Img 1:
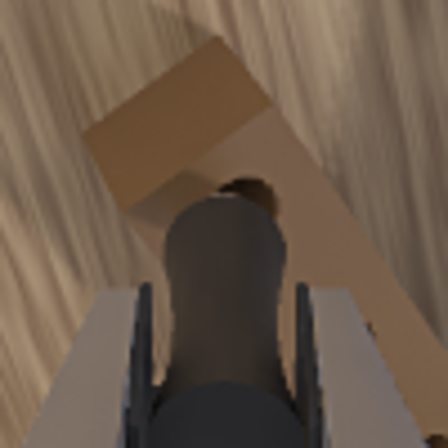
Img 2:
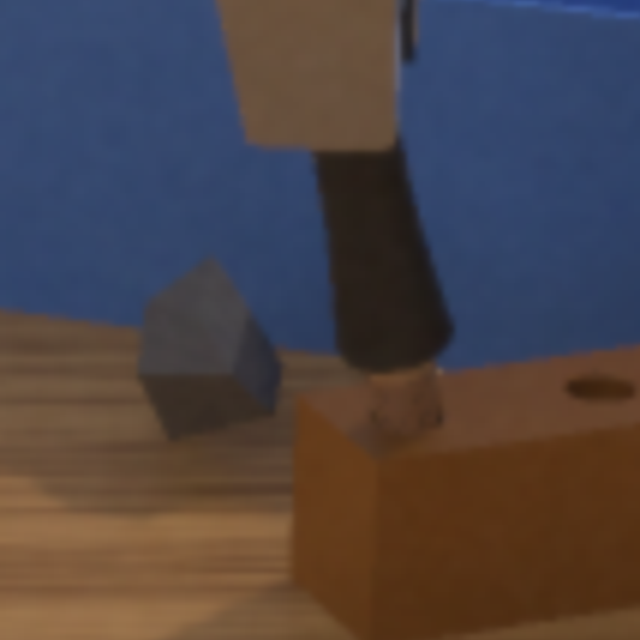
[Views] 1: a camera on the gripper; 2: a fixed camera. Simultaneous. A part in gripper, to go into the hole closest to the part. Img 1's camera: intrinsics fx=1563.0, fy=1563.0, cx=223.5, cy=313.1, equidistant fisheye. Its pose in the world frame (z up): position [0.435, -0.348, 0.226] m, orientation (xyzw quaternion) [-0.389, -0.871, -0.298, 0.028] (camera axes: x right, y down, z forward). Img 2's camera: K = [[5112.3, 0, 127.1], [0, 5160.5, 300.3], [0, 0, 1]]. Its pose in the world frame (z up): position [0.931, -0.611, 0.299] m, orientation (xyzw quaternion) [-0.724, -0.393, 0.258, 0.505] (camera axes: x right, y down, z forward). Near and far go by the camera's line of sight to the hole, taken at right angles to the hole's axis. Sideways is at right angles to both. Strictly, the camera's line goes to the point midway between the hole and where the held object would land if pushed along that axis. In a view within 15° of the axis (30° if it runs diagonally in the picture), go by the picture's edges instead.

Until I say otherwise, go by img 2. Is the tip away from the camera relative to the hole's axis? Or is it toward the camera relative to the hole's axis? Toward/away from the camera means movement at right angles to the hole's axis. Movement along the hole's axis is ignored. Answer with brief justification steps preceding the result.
Img 2: tip at [410, 413], hole at [407, 414]
Img 1: tip at [224, 223], hole at [242, 211]
Let g be the gap along the axis, d the offset away from img 2's camera, and s the offset to the right in img 2
s ≈ 0.4 mm
In img 2 it looks 0.2 mm out along the axis: 0.93 g + 0.38 d = 0.2
In img 1 it looks -2.8 mm across the axis (right is positive): 0.91 d - 0.4 s = -2.8
Solving: g = 1.4 mm, d = -2.9 mm
Answer: Toward

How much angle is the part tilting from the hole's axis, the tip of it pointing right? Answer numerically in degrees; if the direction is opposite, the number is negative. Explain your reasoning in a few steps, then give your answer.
Tip at [410, 413]
30 mm back along its center line: [370, 217]
If it were straight, that would be at [420, 185]
The difference has a component of 48.0 px left
At about 8.19 px/mm, that's 48.0 / 8.19 = 5.9 mm
Its back end leans asin(5.9 / 30) = 11° that way, so its tip points right
Answer: +11

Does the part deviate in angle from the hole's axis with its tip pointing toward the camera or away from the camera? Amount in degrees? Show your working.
If it were straight, the part would be seen about 68° from end-on
It's seen about 53° from end-on
Its back end leans 68 - 53 = 15° toward the camera, so its tip points away from the camera
Answer: 15 degrees away
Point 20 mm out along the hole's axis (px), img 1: [292, 287]
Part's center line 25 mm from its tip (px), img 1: [224, 293]
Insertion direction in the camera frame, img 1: [-0.28, -0.50, 0.82]
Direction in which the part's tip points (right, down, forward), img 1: [0.00, -0.37, 0.93]
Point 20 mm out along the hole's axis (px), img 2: [414, 264]
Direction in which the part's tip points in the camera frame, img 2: [0.19, 0.80, 0.57]
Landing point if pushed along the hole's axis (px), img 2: [409, 423]
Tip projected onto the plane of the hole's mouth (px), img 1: [221, 218]

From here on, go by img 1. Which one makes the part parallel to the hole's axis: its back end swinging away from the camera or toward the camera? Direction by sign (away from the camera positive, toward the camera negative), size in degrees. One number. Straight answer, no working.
+17

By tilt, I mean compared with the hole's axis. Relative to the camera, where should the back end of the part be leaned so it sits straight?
Away from the camera

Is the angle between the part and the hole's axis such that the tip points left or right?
Right
